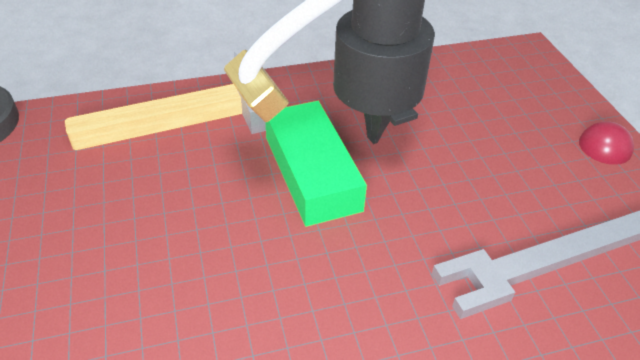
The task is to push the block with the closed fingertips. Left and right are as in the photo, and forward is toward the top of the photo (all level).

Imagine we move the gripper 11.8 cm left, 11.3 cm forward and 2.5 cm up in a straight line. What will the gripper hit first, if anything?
Nothing
